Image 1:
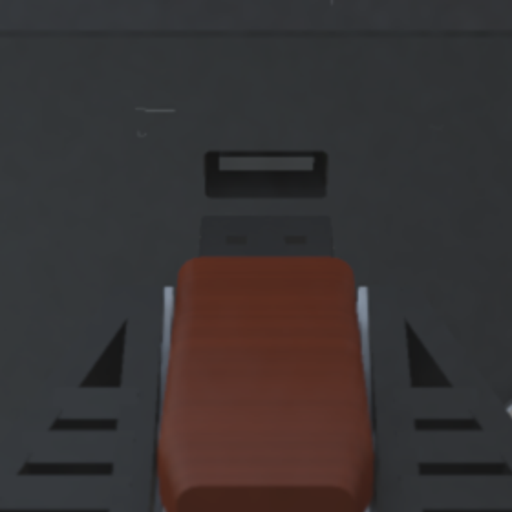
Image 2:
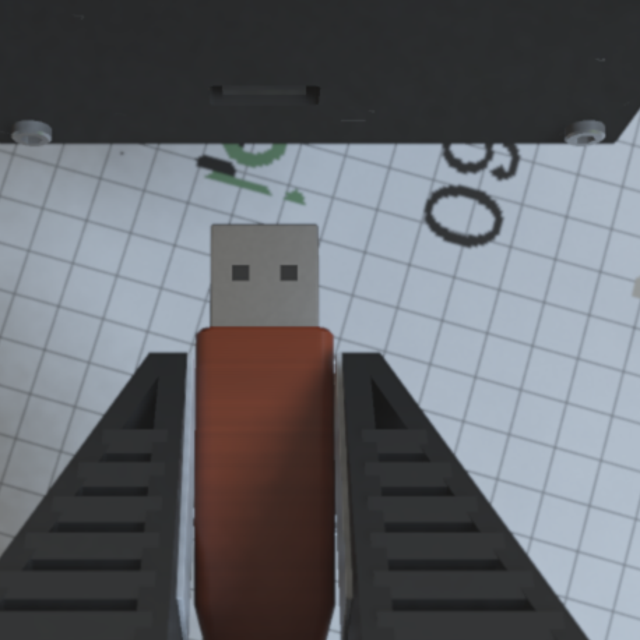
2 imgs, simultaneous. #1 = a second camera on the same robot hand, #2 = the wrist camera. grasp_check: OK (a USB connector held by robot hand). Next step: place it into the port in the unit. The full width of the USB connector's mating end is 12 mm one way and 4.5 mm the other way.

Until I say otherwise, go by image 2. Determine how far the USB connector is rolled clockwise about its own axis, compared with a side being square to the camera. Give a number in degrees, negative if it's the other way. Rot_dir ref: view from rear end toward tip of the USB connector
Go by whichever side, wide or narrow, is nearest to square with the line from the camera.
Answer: 0.0
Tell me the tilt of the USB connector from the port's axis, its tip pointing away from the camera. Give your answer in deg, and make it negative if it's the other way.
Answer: 0.0
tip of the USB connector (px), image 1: [266, 237]
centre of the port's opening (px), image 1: [266, 174]
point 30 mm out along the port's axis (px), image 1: [266, 303]
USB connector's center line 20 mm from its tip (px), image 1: [265, 334]
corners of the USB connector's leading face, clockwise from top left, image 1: [201, 214], [330, 214], [329, 259], [202, 259]
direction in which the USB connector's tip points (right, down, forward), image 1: [0.00, -0.49, 0.87]
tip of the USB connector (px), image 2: [264, 229]
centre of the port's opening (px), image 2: [264, 95]
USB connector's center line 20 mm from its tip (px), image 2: [264, 404]
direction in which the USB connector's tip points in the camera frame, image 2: [0.00, -0.99, 0.15]
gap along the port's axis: 16 mm
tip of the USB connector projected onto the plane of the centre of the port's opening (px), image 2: [264, 95]
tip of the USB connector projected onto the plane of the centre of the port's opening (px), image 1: [266, 174]
